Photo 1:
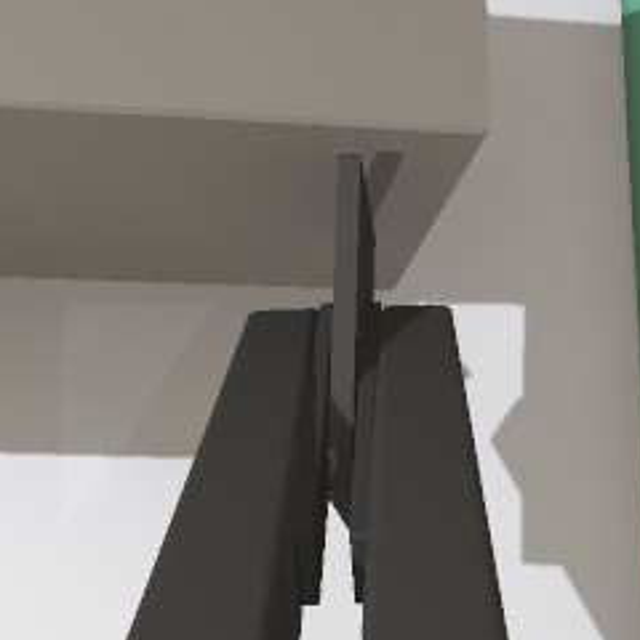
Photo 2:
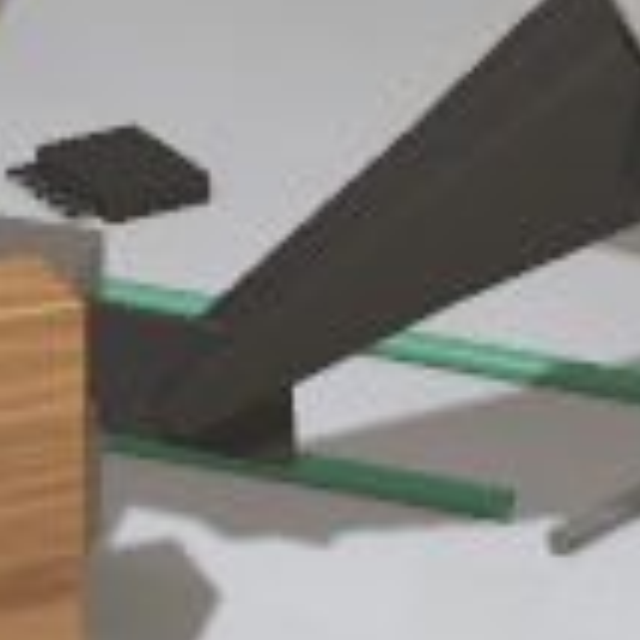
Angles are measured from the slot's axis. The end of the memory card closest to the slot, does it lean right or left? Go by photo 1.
It leans right.

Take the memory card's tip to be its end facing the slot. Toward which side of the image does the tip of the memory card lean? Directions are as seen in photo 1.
Right

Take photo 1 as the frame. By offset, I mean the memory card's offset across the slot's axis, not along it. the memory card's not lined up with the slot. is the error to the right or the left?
to the left

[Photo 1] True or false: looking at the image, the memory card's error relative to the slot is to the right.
False

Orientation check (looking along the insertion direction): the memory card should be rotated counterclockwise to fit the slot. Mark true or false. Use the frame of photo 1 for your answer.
False

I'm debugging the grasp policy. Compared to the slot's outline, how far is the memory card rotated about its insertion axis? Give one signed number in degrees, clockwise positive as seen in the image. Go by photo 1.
-12°
